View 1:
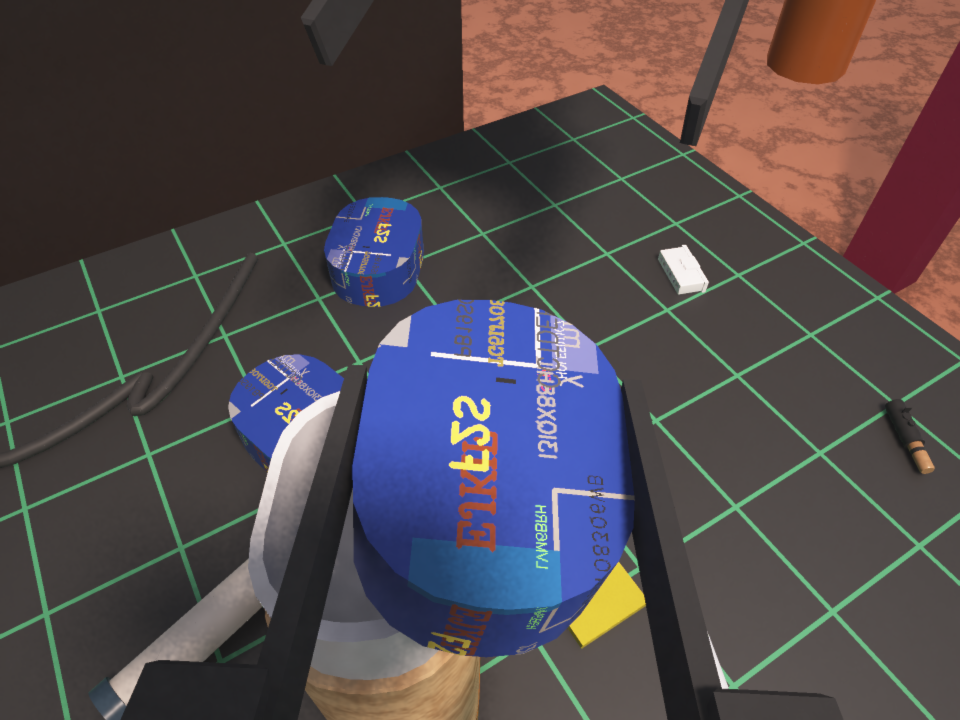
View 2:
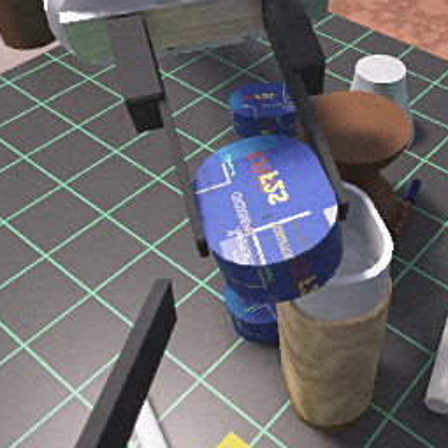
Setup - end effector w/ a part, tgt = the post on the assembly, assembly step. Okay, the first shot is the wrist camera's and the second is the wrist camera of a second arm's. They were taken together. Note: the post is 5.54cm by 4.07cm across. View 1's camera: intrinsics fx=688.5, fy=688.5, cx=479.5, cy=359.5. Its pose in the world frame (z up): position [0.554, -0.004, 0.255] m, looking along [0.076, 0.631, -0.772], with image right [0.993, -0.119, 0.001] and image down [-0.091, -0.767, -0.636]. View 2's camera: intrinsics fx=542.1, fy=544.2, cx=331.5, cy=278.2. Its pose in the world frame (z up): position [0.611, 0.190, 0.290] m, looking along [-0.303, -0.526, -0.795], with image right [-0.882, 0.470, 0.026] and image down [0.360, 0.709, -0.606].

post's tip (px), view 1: [363, 497]
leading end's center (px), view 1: [479, 494]
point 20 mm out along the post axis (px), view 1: [349, 443]
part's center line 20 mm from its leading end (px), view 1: [494, 438]
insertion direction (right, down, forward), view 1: [0.00, 0.64, 0.77]
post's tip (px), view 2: [332, 228]
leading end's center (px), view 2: [274, 236]
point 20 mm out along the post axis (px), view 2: [333, 190]
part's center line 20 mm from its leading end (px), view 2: [264, 199]
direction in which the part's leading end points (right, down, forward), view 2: [0.10, 0.56, 0.82]
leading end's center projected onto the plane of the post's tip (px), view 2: [275, 241]
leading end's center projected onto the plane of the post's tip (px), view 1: [479, 502]
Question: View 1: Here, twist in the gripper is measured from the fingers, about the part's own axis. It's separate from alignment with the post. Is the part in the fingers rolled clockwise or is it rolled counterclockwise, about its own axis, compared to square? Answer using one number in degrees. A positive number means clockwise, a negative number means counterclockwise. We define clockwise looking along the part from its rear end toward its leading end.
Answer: 0
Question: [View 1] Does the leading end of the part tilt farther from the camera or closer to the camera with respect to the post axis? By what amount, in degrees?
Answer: farther, 1°
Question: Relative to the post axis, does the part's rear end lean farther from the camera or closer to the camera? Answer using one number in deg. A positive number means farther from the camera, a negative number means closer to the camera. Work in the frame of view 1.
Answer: -1
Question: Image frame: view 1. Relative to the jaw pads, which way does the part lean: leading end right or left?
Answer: left
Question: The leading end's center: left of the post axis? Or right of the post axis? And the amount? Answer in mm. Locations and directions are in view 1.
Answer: right, 22.4 mm
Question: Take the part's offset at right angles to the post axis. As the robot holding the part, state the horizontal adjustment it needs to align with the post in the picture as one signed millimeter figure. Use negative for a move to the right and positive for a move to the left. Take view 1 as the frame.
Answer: +22.4 mm
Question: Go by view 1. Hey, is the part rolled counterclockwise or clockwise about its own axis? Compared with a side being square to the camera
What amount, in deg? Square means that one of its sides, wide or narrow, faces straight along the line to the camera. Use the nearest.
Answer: counterclockwise, 12°
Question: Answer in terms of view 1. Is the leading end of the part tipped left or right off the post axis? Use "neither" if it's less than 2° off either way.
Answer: left
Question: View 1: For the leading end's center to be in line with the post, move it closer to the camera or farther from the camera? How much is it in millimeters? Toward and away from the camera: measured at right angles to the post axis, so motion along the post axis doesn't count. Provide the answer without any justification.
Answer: farther, 4.9 mm
